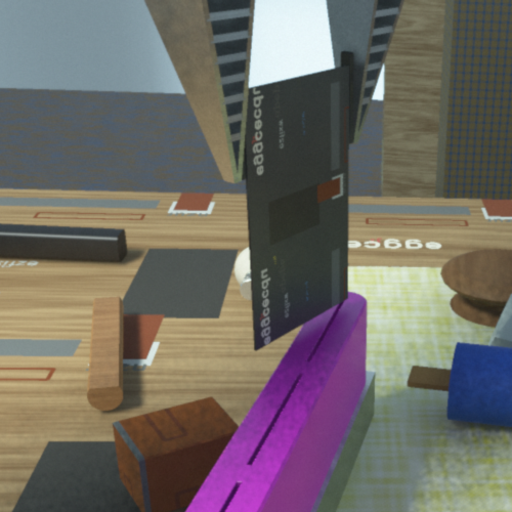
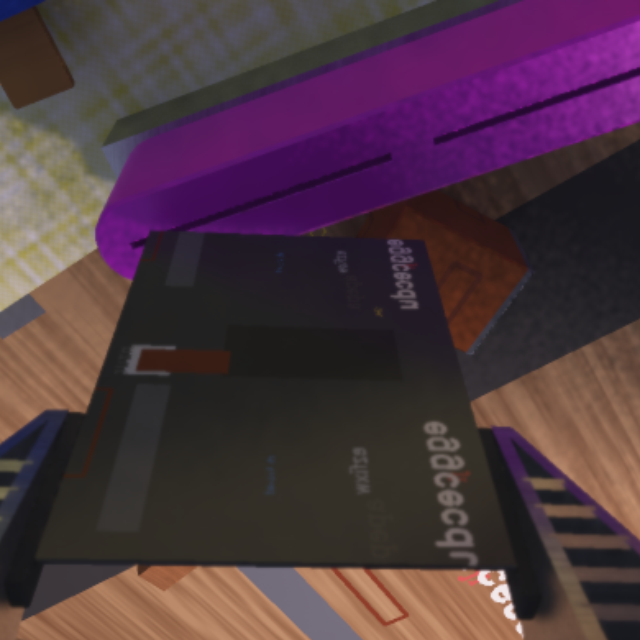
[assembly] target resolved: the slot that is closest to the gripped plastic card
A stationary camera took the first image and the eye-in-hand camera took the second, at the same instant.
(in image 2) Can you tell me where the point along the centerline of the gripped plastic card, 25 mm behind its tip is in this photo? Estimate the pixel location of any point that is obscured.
(286, 299)
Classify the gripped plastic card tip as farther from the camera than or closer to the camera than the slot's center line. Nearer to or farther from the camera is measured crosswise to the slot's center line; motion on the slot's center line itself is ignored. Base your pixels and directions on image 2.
farther
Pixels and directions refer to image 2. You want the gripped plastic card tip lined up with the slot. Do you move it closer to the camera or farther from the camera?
closer
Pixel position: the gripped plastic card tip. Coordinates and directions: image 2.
(288, 236)
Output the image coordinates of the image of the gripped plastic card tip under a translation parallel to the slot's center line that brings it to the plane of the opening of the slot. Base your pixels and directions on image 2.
(288, 231)
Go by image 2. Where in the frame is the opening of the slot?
(257, 202)
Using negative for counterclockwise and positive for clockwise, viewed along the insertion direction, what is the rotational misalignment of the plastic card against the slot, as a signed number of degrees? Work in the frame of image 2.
+22°
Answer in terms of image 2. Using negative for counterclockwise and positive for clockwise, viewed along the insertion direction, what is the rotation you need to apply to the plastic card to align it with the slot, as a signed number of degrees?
-22°
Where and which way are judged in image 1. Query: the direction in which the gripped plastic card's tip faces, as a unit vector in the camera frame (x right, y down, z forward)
[-0.05, 0.87, 0.48]
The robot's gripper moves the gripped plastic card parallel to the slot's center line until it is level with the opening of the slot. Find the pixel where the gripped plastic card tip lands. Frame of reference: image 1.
(304, 329)
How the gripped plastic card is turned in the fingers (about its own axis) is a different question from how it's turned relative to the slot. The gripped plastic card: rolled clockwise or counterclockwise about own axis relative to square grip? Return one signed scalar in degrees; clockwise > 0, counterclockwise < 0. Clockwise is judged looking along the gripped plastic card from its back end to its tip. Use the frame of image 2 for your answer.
-1
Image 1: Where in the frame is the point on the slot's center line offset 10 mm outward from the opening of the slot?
(327, 302)
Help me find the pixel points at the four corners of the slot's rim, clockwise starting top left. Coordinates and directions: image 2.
(134, 241), (385, 155), (387, 161), (137, 247)
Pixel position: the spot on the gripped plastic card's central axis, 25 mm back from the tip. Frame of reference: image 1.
(302, 258)
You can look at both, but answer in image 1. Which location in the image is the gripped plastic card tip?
(304, 323)
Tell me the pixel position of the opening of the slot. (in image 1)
(327, 327)
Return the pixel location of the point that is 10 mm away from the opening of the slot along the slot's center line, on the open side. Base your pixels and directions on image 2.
(255, 224)
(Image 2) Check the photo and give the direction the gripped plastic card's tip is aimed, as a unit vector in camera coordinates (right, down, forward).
[-0.03, -0.59, 0.81]
